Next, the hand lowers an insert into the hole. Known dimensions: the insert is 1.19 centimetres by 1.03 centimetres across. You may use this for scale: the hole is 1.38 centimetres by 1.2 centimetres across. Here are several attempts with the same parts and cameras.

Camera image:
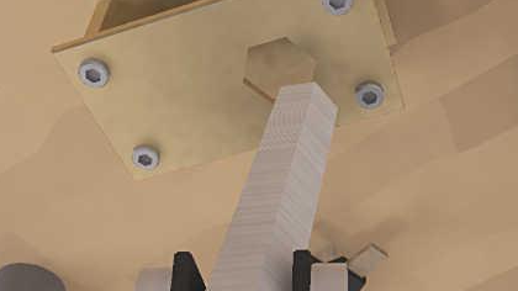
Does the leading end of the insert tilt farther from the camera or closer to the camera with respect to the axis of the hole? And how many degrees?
Farther, 8°
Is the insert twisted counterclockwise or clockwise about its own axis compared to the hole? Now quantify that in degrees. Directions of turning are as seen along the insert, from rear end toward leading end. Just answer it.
Clockwise, 7°
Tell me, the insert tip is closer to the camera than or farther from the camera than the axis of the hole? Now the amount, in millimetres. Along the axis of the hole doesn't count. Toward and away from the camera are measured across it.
Farther, 2.3 mm

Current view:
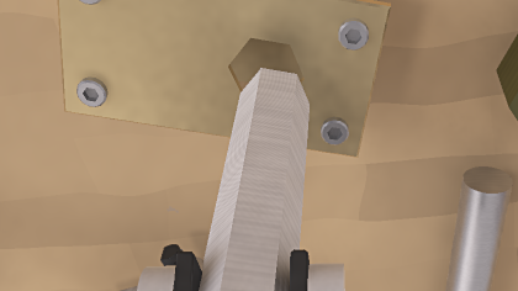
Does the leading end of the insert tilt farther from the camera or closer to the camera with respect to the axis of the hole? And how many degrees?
0°
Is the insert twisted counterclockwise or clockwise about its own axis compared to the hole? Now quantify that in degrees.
0°

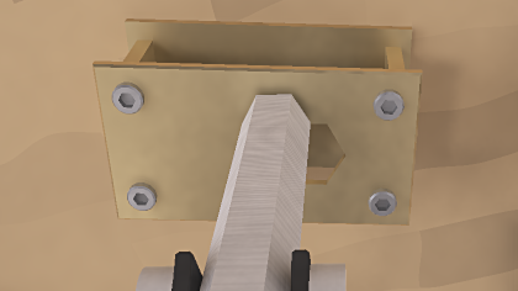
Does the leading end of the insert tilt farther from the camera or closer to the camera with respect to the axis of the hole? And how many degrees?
0°
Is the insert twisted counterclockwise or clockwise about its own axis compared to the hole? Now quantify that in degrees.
Counterclockwise, 3°
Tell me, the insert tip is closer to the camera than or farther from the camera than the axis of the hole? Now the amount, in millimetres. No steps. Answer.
Closer, 5.9 mm

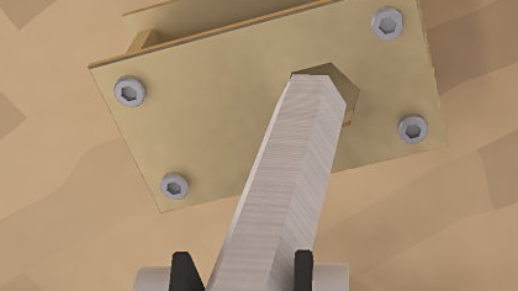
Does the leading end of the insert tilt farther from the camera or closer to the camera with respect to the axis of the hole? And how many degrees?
Closer, 2°
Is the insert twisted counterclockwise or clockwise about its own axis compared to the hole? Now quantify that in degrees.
Clockwise, 14°
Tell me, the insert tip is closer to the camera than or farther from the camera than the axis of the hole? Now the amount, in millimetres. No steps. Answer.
Farther, 0.5 mm

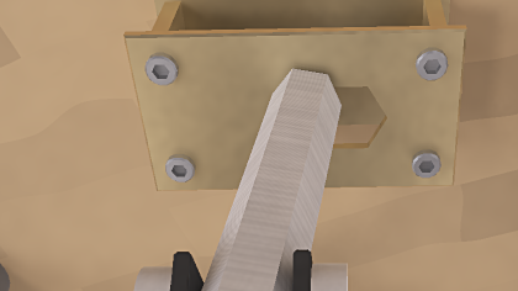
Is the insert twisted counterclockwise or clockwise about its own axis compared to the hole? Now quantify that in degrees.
Clockwise, 9°
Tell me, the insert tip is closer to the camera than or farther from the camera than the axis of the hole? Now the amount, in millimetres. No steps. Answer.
Closer, 3.8 mm
